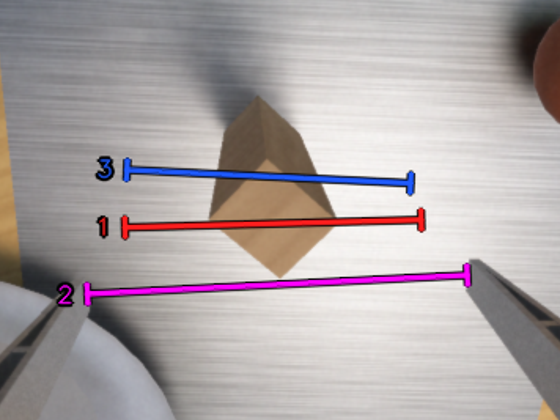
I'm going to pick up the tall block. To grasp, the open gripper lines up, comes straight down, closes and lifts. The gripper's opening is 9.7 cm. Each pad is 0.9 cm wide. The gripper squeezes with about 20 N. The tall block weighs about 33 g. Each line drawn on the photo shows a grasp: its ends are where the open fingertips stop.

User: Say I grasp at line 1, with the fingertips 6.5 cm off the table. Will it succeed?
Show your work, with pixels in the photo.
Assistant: Open fingertips: [124, 227] and [421, 219]
Way in: clear.
The fingers overlap it by 3.2 cm from their tips.
They only catch its edge, so the first finger pushes it aside.
Answer: No
